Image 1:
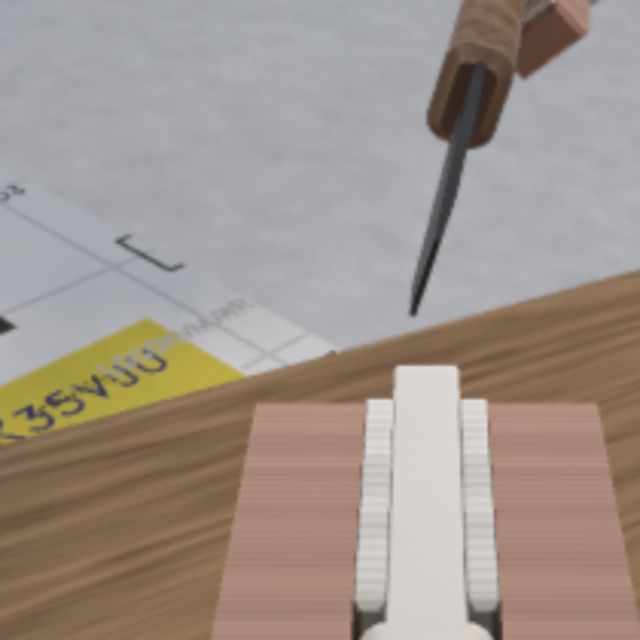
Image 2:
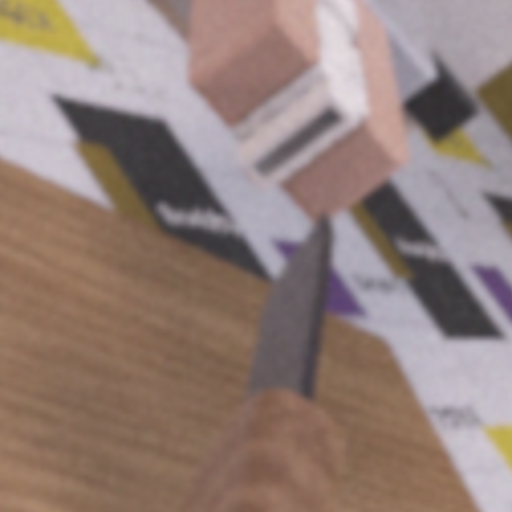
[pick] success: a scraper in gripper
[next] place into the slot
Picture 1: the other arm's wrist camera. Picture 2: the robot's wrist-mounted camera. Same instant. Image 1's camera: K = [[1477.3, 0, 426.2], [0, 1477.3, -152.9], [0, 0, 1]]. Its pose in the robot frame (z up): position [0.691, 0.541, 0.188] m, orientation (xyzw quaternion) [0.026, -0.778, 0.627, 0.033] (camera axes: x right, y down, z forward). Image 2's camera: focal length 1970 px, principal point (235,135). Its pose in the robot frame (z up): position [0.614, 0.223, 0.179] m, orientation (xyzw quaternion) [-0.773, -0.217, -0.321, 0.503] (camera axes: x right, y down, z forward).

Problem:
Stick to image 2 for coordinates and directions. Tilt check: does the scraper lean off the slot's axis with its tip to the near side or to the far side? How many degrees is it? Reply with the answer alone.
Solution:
far side, 5°

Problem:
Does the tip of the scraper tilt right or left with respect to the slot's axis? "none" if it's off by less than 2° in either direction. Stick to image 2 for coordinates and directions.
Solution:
right

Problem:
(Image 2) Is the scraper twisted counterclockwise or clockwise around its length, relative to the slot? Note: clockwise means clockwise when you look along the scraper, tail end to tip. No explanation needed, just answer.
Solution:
counterclockwise

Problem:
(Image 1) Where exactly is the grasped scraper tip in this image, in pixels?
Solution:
(425,278)

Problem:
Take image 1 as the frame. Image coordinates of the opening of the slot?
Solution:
(426,447)

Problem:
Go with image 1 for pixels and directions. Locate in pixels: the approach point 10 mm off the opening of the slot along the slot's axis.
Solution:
(426,375)

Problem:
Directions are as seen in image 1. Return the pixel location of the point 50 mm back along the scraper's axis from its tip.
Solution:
(470,93)

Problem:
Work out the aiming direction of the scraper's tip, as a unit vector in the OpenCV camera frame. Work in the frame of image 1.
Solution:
[-0.12, 0.20, -0.97]

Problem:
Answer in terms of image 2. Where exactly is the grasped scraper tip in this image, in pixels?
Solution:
(304,243)

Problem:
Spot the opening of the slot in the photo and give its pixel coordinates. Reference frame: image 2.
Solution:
(297,142)

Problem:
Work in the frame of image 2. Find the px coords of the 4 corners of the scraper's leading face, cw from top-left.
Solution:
(324,211), (329,214), (284,276), (278,272)

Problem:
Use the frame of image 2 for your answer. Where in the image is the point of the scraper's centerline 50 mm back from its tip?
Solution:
(264,473)

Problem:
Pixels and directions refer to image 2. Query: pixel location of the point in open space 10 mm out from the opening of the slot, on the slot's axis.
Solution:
(299,177)

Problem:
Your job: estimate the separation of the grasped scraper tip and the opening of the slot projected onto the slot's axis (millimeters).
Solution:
26.5 mm

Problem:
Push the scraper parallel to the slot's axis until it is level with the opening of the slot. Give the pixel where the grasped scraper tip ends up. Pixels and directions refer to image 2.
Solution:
(297,143)

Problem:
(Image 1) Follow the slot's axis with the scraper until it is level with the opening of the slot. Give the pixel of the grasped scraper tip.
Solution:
(424,447)
